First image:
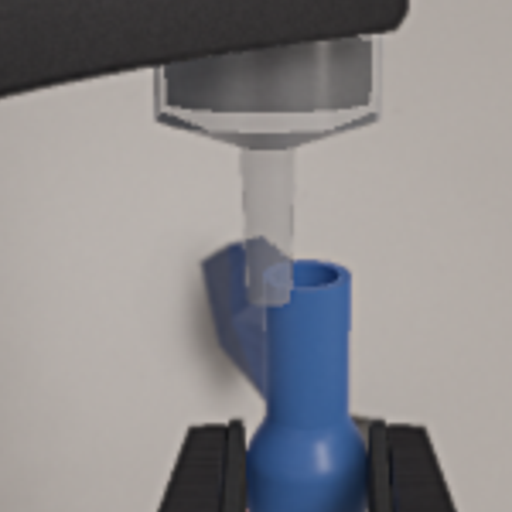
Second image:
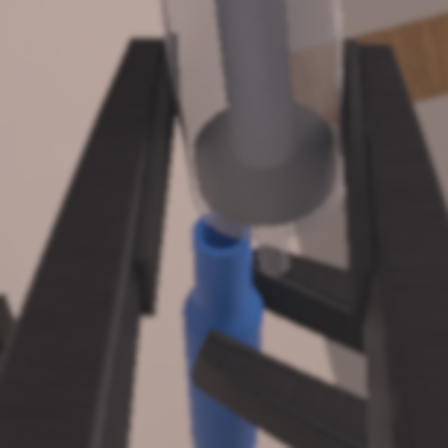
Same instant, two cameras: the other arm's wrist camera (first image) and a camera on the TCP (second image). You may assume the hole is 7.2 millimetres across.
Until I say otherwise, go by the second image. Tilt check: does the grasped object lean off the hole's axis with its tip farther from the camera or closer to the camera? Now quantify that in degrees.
2.3° closer
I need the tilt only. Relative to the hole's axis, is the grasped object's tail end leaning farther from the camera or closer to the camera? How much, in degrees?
2.3° farther
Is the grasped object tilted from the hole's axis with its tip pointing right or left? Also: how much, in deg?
5.3° right
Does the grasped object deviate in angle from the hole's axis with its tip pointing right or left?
right
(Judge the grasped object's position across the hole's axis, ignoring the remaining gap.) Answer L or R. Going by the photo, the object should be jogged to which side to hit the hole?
L
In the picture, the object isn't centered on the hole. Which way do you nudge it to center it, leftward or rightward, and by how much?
Leftward, 8.8 mm
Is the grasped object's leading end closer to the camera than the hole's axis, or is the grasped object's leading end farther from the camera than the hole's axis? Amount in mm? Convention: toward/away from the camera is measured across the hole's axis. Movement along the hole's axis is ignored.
7.7 mm closer
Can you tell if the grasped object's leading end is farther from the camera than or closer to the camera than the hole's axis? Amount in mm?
7.7 mm closer
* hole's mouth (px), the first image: [307, 274]
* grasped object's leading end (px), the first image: [268, 299]
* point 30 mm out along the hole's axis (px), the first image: [307, 7]
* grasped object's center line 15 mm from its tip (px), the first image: [268, 155]
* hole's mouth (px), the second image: [221, 232]
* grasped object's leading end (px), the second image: [275, 265]
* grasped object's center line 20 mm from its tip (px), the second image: [266, 178]
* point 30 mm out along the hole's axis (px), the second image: [220, 101]
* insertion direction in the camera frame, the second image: [-0.03, 0.77, 0.64]
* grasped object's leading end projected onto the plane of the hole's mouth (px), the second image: [274, 270]
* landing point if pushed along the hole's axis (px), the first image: [269, 312]
